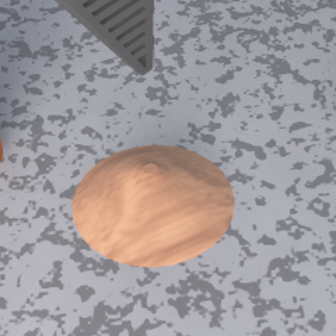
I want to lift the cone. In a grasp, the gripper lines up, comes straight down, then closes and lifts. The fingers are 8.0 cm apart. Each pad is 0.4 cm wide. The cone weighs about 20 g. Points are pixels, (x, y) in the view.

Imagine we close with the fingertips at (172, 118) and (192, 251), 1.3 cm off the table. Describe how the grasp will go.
It slips out as the fingers close.
